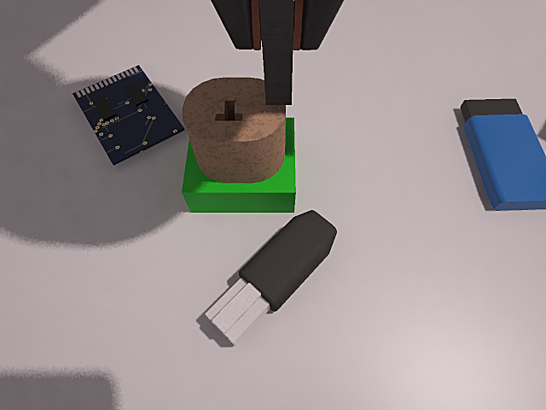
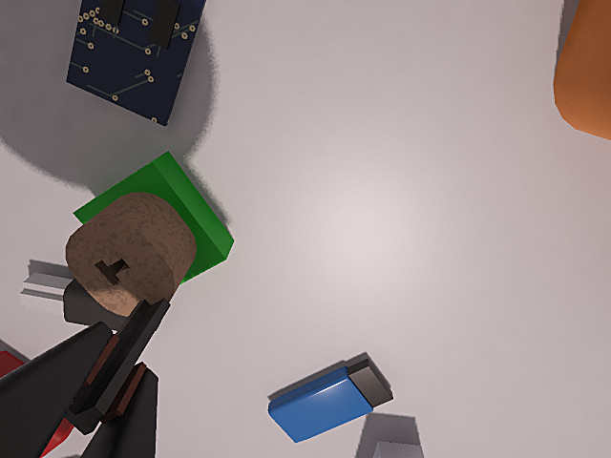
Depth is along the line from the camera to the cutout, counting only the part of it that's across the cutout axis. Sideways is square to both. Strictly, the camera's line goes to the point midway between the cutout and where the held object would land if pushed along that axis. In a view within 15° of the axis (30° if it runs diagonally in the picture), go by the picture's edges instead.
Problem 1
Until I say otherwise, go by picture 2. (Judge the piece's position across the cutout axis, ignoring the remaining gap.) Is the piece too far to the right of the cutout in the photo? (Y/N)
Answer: Y

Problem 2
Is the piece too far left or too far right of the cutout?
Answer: right

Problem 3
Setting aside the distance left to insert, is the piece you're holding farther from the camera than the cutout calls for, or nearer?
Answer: Farther

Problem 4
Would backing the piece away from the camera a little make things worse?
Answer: Yes

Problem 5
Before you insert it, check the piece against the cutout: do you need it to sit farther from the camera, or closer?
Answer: Closer
